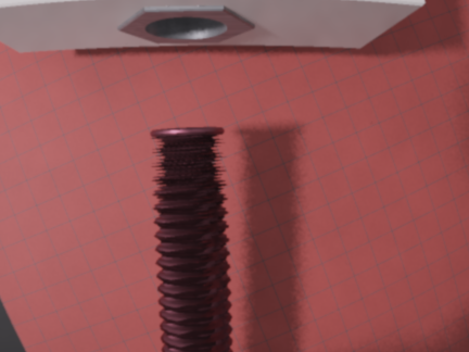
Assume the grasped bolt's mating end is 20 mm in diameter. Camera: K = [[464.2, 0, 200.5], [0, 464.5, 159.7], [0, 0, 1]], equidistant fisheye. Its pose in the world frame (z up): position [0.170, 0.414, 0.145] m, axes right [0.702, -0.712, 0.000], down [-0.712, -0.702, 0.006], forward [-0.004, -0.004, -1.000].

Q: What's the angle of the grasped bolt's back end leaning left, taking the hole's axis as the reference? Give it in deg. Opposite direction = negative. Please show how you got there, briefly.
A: Tip at (187, 128)
50 mm back along its center line: (195, 315)
If it were straight, that would be at (189, 316)
The difference has a component of 6.2 px right
At about 3.72 px/mm, that's 6.2 / 3.72 = 1.7 mm
Its back end leans asin(1.7 / 50) = 2° that way, so its tip points left
Final answer: -2
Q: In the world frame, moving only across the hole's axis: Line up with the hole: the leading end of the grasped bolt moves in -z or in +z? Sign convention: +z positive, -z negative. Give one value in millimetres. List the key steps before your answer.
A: Move right ≈ -0.1 mm, along [0.71, -0.71, -0.03]
Move away from the camera ≈ -5.3 mm, along [-0.02, 0.02, -1.00]
z: -0.1 × -0.03 + -5.3 × -1.0 = 5.3 mm
Final answer: 5.3
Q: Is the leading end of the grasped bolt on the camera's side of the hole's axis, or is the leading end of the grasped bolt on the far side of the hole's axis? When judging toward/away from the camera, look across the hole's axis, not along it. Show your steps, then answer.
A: Tip at (187, 128), hole at (186, 29)
Gap along the axis ≈ 25.0 mm
Pushed straight in, it lands at (186, 34)
Its miss has a component of 5.4 px away from the camera
Scale that way ≈ 1.03 px/mm
Offset = 5.4 / 1.03 = 5.2 mm
Final answer: far side
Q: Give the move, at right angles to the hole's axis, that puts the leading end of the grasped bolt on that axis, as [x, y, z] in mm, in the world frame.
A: [0.0, 0.0, 5.3]
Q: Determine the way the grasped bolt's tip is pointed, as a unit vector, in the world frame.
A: [0.68, 0.73, 0.02]
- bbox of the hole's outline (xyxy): [145, 17, 226, 39]
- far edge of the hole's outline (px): (186, 39)
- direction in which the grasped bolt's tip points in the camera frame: [-0.04, -1.00, -0.03]
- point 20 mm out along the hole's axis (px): (186, 107)
